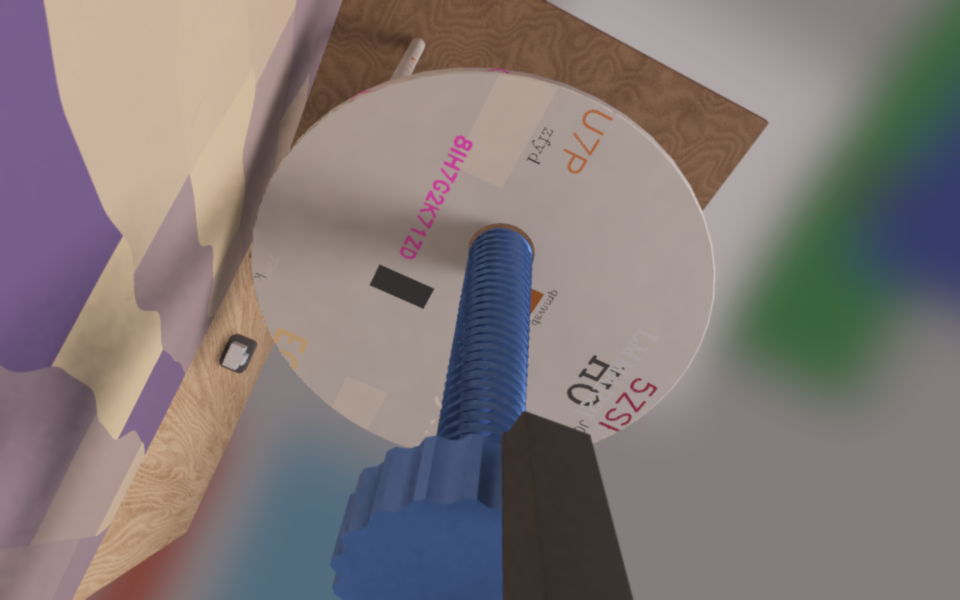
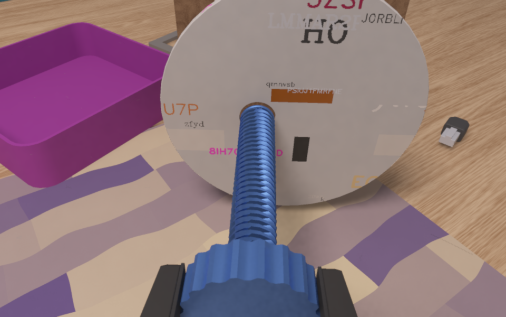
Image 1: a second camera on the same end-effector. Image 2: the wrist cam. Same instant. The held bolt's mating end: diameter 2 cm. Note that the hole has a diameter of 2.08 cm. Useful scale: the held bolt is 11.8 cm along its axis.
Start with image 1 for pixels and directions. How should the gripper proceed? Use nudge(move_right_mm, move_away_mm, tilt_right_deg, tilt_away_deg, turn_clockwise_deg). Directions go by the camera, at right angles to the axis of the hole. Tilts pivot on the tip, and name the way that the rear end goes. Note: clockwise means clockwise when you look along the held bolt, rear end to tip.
nudge(0.0, 0.0, 0, 1, 0)
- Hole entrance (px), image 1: x=501, y=252
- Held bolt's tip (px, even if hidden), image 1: x=500, y=254
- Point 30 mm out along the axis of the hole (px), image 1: x=494, y=308
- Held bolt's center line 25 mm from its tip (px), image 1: x=495, y=299
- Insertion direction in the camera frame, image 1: [0.08, -0.57, 0.82]
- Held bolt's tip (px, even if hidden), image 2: x=257, y=118
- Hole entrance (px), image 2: x=257, y=117
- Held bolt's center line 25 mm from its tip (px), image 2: x=256, y=146
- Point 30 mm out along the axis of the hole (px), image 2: x=256, y=150
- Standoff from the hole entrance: 0.0011 m
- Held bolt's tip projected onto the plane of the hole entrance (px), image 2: x=257, y=117
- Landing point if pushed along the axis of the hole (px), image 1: x=501, y=252
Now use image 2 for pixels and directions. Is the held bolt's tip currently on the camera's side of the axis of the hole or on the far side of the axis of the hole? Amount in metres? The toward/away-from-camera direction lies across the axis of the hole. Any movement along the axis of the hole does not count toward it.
0.0000 m
